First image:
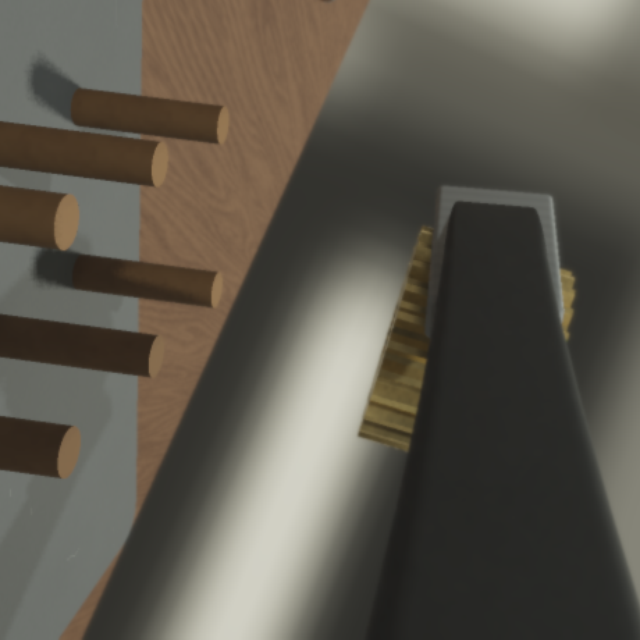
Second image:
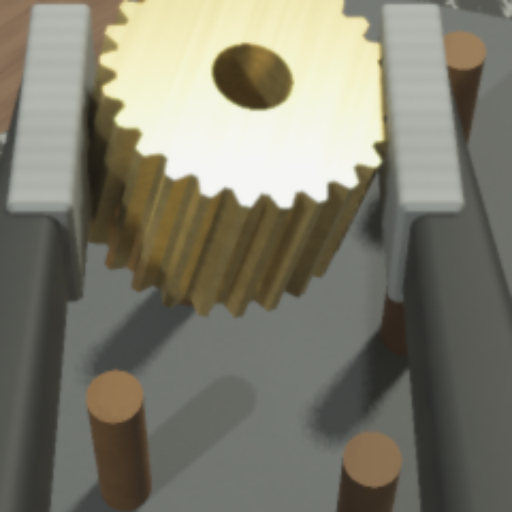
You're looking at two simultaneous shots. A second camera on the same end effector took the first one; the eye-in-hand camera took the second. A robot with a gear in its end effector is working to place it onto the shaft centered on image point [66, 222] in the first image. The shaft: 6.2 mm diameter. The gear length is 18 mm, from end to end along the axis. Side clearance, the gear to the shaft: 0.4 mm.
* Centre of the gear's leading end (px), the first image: (389, 330)
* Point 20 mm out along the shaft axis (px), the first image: (247, 245)
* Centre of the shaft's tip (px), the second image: (114, 396)
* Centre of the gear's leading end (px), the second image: (210, 193)
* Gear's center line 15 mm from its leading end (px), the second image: (244, 98)
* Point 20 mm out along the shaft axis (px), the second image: (102, 304)
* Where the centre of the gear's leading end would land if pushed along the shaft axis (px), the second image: (214, 374)
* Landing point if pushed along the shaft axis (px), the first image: (87, 289)

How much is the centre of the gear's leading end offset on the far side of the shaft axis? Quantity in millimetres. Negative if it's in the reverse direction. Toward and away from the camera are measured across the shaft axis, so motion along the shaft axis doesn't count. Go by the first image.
+8.4

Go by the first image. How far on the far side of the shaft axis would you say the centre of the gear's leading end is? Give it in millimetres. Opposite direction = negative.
+8.4

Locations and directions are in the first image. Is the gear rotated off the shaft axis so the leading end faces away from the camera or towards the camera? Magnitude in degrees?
Towards, 7°

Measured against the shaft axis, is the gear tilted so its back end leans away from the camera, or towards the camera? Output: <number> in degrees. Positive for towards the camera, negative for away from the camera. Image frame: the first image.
-7

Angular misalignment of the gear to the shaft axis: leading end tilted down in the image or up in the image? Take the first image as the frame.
Up

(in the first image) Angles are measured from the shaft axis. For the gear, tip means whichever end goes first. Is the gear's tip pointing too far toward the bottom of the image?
No

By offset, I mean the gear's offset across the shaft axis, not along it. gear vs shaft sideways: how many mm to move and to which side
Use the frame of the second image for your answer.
11.0 mm, left

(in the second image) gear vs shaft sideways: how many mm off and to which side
11.0 mm, right
